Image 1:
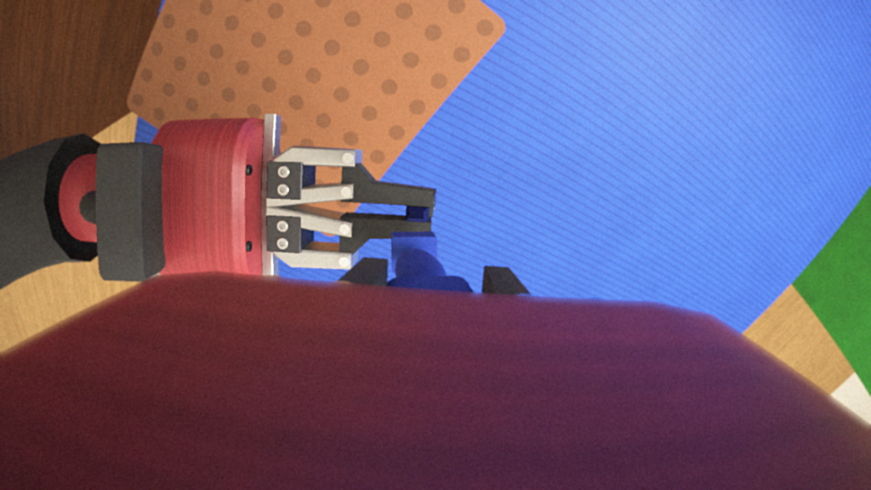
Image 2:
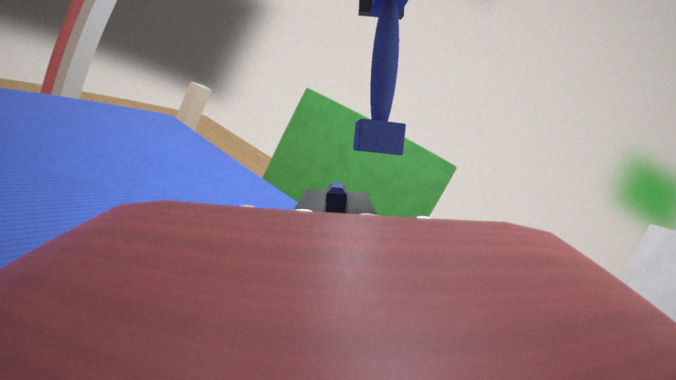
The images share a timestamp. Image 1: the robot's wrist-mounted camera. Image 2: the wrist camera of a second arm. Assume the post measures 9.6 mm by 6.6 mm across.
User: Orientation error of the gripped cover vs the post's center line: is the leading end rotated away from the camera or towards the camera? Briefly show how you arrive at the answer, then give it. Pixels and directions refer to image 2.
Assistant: If it were straight, the gripped cover would be seen about 81° from end-on
It's seen about 90° from end-on
Its tail end leans 90 - 81 = 9° away from the camera, so its leading end points towards the camera
Answer: Towards
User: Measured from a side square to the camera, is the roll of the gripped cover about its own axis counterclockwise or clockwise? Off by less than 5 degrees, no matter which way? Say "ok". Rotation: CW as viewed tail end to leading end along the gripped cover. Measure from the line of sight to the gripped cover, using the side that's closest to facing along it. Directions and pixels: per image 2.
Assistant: Counterclockwise
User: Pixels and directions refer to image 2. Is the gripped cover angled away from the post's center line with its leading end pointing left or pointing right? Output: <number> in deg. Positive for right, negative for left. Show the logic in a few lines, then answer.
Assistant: Leading end at (376, 152)
50 mm back along its center line: (388, 13)
If it were straight, that would be at (386, 6)
The difference has a component of 3.3 px right
At about 2.92 px/mm, that's 3.3 / 2.92 = 1.1 mm
Its tail end leans asin(1.1 / 50) = 1° that way, so its leading end points left
Answer: -1
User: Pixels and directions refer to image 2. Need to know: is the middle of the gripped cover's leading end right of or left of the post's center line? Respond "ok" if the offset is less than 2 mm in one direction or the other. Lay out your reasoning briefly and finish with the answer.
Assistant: Leading end at (376, 152), post at (337, 185)
Gap along the axis ≈ 12.3 mm
Pushed straight on, it lands at (373, 187)
Its miss has a component of 36.0 px right
Scale that way ≈ 2.89 px/mm
Offset = 36.0 / 2.89 = 12.5 mm
Answer: Right
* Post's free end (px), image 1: (416, 215)
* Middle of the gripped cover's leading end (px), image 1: (412, 248)
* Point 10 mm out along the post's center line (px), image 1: (414, 218)
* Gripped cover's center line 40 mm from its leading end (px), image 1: (422, 279)
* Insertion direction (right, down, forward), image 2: [-0.06, 0.96, 0.28]
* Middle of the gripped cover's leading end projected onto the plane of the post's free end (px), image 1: (414, 243)
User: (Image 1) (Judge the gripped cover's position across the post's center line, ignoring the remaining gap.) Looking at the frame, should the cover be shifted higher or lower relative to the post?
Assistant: Higher
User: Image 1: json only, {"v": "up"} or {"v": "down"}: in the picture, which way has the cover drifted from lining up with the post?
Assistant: {"v": "down"}
